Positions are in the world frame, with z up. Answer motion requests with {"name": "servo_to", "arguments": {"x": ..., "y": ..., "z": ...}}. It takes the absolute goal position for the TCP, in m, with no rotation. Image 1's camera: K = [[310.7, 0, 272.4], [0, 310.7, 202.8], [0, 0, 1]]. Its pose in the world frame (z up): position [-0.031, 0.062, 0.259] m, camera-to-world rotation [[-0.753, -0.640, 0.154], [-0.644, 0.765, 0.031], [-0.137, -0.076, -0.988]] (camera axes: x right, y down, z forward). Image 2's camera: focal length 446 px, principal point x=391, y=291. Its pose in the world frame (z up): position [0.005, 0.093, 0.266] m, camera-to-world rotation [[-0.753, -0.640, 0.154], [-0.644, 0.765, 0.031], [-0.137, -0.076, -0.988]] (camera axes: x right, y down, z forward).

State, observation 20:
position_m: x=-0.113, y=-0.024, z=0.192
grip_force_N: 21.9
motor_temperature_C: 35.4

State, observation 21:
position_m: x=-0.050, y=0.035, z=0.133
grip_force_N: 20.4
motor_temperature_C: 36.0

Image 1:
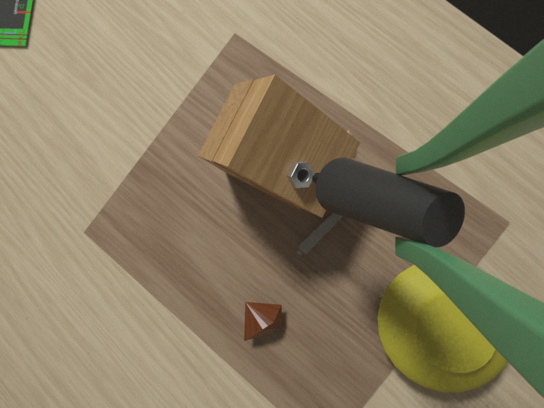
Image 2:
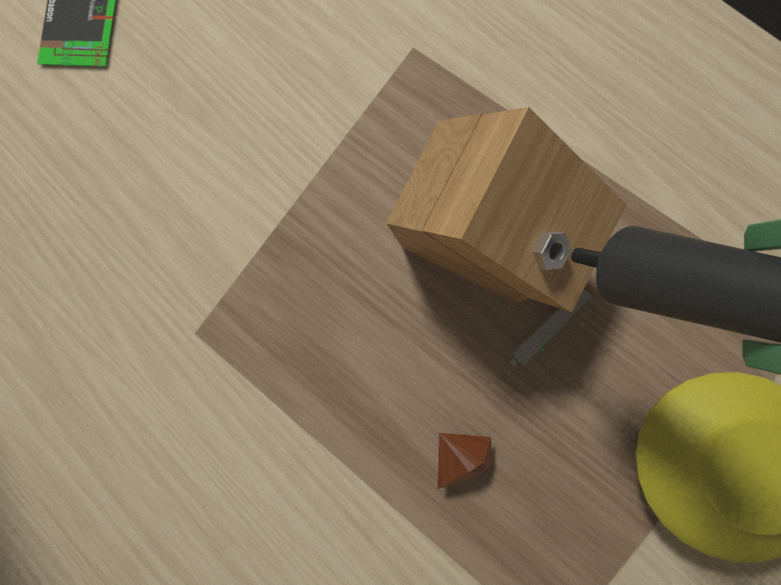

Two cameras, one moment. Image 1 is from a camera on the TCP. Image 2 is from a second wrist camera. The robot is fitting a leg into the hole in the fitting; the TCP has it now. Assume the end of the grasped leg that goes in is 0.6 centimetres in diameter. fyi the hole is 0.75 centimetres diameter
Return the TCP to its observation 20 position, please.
{"name": "servo_to", "arguments": {"x": -0.113, "y": -0.024, "z": 0.192}}
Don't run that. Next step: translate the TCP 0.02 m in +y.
{"name": "servo_to", "arguments": {"x": -0.050, "y": 0.055, "z": 0.133}}
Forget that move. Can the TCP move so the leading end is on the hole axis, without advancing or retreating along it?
{"name": "servo_to", "arguments": {"x": -0.046, "y": 0.038, "z": 0.137}}
